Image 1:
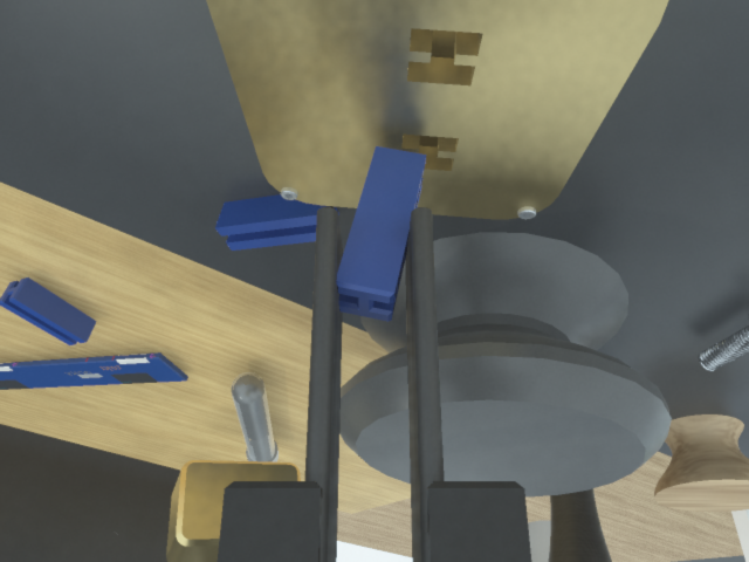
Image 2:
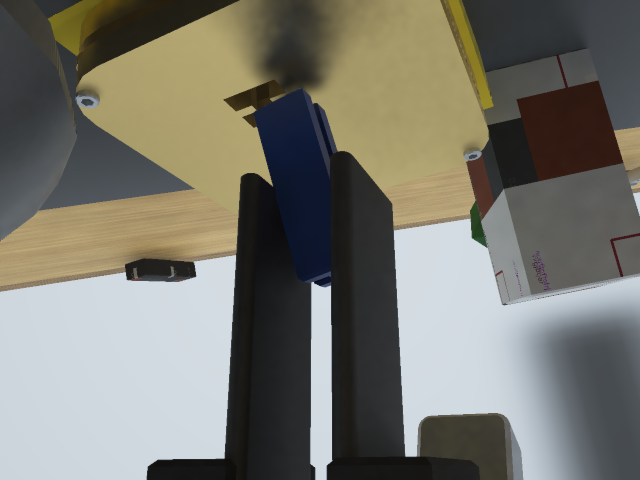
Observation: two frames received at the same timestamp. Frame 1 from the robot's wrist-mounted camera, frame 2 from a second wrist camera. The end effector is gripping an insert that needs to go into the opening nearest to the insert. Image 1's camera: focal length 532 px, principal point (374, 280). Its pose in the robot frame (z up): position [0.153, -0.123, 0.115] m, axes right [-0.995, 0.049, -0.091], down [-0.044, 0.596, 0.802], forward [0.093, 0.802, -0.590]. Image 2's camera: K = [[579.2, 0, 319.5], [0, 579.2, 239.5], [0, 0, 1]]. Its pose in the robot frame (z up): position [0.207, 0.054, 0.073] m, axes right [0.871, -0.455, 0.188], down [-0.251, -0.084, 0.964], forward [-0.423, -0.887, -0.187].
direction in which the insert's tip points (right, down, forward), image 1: [0.21, -0.83, 0.51]

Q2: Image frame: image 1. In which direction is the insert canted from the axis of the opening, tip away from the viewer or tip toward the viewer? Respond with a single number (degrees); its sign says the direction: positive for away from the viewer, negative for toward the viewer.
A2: 8

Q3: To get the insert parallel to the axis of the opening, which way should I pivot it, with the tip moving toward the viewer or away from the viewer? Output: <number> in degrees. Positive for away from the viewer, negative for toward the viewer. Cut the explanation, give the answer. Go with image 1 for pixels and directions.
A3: -8
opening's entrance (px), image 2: (263, 105)
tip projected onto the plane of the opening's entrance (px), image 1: (401, 152)
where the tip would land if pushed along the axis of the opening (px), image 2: (287, 93)
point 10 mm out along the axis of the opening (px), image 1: (425, 191)
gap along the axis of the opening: 4 mm

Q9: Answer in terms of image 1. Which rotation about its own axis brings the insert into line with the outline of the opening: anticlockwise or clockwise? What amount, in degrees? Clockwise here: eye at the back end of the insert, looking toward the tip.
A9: 0°
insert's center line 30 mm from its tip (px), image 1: (370, 279)
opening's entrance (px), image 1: (428, 153)
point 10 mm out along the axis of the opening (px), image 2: (266, 146)
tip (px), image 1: (400, 166)
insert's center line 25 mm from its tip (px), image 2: (322, 222)
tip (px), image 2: (289, 108)

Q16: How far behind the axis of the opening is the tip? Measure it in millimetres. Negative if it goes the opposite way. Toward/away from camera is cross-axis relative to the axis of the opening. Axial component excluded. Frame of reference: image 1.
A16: 0

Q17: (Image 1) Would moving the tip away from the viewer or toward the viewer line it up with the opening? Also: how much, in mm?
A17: 0 mm

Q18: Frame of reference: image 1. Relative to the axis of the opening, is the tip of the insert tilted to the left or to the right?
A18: right

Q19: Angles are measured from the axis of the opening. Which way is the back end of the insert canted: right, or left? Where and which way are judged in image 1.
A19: It's canted left.
